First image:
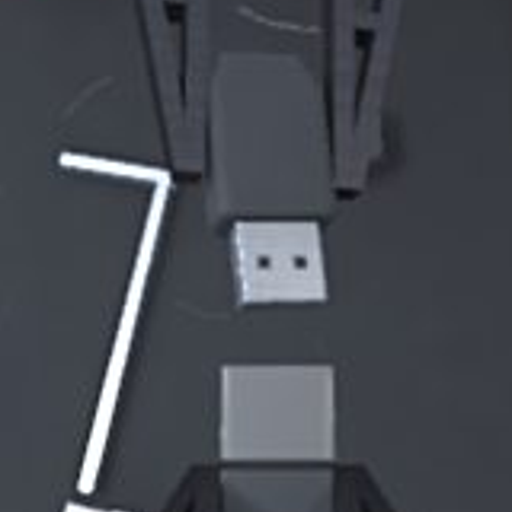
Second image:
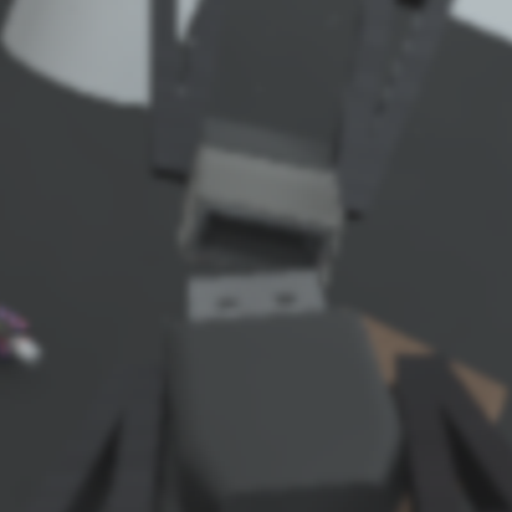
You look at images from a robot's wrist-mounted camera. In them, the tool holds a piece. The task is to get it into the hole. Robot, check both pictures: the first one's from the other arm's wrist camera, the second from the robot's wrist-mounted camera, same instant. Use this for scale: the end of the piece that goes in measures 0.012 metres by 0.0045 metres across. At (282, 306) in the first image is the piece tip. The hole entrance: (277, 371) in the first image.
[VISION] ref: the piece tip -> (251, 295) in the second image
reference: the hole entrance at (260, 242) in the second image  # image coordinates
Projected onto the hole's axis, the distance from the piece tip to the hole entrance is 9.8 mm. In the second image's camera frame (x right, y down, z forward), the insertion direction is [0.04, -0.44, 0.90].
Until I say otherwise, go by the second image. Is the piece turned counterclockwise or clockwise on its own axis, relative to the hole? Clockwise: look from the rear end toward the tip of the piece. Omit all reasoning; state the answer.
Counterclockwise
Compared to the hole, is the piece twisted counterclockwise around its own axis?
Yes
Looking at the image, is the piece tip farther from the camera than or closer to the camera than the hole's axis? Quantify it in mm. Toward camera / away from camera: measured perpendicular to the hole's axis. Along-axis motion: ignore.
Farther, 1.1 mm
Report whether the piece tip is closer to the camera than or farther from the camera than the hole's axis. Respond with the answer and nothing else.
Farther
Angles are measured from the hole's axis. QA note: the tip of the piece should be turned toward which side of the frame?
Right
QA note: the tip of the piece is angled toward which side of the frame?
Left
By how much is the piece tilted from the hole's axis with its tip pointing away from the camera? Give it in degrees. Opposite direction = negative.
-1
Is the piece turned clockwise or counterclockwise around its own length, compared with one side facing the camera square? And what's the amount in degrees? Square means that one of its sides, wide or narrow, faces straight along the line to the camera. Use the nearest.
Clockwise, 9°
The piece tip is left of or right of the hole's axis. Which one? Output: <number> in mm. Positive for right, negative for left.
-0.9
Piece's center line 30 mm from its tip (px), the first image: (261, 112)
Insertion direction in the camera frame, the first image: [-0.01, 0.98, -0.21]
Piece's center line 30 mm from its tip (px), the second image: (290, 465)
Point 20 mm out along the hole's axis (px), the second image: (261, 333)
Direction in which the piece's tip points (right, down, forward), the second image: [-0.06, -0.45, 0.89]
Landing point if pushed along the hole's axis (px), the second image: (251, 252)
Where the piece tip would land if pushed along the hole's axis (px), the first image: (282, 373)
